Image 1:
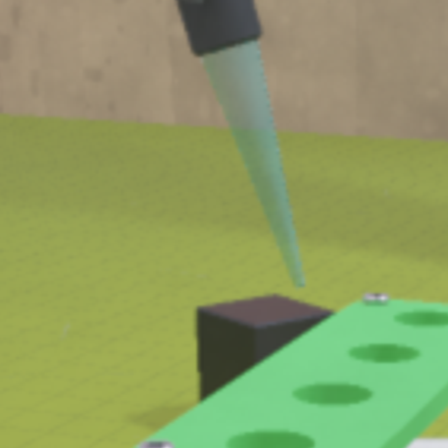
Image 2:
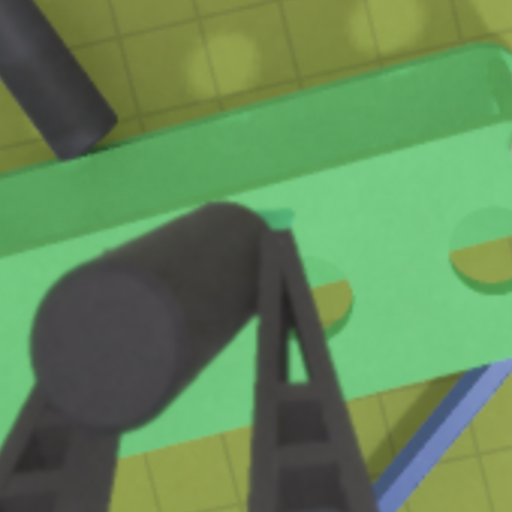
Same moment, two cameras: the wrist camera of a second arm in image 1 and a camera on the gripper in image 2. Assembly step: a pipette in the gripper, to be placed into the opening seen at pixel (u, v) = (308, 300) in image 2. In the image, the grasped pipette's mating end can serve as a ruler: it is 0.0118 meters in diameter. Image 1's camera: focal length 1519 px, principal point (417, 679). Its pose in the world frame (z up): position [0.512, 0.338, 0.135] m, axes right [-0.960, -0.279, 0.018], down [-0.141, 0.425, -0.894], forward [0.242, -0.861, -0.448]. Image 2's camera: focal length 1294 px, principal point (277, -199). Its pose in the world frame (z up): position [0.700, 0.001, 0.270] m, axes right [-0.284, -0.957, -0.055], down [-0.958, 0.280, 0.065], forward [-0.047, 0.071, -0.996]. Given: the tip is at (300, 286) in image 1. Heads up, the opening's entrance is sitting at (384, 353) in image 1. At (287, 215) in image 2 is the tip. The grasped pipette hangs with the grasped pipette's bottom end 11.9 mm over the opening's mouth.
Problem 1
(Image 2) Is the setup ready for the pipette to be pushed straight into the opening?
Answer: Not yet. Swing the pipette's tail end 8 degrees right and 14 degrees away from the camera, pivoting on its tip. Shift the pipette 4.7 mm right and 19.2 mm away from the camera. Then push it straight in.
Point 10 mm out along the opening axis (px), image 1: (384, 305)
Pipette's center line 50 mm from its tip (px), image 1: (226, 40)
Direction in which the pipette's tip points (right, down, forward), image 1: [0.26, 0.88, 0.40]
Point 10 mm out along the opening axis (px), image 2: (306, 327)
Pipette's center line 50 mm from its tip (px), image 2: (222, 262)
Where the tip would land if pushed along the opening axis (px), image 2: (291, 188)
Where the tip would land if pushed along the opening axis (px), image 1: (300, 342)
